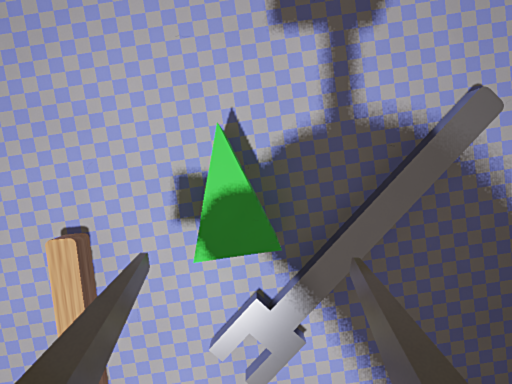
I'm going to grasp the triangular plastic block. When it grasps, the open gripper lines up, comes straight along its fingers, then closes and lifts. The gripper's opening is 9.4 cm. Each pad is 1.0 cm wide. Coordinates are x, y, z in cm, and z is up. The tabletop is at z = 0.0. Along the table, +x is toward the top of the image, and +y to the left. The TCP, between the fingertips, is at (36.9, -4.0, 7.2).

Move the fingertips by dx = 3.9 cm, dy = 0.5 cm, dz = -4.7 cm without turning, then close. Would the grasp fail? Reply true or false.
false

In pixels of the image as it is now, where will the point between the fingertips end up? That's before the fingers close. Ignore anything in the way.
(242, 175)

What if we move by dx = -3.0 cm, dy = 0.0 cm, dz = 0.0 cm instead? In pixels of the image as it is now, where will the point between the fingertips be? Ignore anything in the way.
(250, 323)
